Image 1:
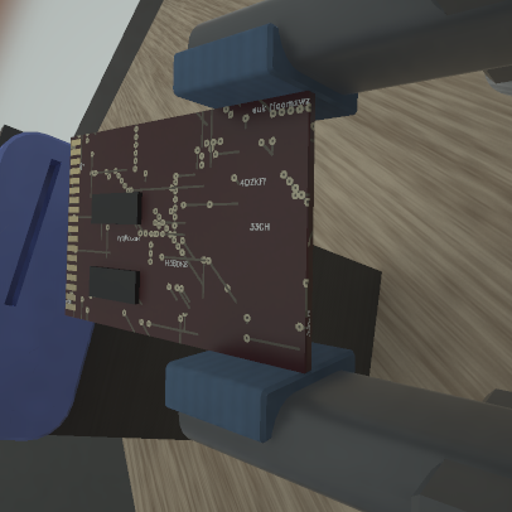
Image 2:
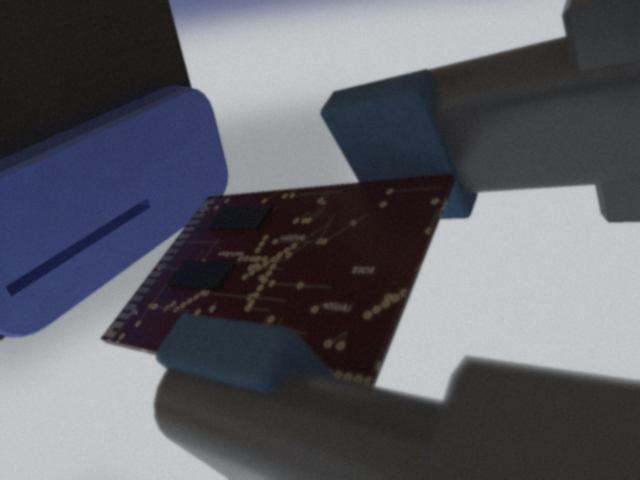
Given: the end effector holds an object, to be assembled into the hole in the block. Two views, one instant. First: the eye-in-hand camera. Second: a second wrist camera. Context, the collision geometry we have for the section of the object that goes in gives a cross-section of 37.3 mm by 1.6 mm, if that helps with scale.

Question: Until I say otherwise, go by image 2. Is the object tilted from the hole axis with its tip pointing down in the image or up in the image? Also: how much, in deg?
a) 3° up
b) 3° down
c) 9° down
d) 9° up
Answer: c
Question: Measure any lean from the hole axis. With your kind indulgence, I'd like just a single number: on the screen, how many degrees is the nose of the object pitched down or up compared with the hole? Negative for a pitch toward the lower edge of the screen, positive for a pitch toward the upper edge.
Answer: -9°
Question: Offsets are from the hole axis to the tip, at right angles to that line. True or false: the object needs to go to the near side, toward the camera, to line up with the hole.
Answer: False
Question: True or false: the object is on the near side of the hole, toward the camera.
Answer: True
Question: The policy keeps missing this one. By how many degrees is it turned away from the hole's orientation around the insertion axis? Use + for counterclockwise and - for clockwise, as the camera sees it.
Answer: 16°
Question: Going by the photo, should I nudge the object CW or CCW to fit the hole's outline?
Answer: Nudge it 16° CW.
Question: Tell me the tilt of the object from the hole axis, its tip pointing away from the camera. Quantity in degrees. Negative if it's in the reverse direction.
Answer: 12
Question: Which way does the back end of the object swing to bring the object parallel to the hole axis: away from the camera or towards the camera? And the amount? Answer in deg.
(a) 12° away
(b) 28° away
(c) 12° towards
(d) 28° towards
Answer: a
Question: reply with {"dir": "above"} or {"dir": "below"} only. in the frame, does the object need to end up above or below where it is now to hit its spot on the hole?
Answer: {"dir": "below"}
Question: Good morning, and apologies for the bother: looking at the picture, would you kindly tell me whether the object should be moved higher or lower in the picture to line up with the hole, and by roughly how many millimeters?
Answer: Lower, by 1.0 mm
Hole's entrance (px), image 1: (34, 230)
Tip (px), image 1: (70, 225)
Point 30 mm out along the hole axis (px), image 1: (70, 221)
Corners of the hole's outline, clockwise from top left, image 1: (51, 158), (61, 162), (15, 306), (4, 304)
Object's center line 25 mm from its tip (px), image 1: (148, 227)
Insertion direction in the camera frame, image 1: [-0.60, 0.08, 0.79]
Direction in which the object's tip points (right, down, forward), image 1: [-0.78, 0.01, 0.62]
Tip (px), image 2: (161, 263)
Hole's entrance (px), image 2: (86, 242)
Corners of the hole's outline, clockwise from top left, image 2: (5, 286), (147, 197), (150, 206), (11, 296)
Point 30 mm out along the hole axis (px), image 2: (177, 274)
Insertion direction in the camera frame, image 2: [-0.84, -0.21, 0.49]
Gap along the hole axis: 25.7 mm
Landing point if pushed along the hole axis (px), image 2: (84, 236)
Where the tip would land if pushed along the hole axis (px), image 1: (39, 232)
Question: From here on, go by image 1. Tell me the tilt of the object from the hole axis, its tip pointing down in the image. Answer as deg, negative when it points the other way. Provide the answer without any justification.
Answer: -3
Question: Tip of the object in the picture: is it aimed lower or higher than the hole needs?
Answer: higher
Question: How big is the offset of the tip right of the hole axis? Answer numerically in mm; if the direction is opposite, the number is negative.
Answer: 1.4
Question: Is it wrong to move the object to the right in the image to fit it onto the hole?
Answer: Yes
